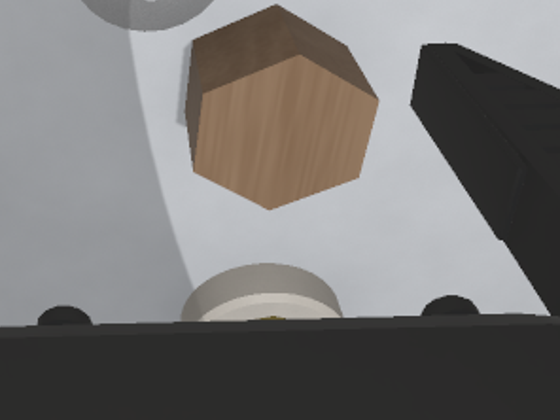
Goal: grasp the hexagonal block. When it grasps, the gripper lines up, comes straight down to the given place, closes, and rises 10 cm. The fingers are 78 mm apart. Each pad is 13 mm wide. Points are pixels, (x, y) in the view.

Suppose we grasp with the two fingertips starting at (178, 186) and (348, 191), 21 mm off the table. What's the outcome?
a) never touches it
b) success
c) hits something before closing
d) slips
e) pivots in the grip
d
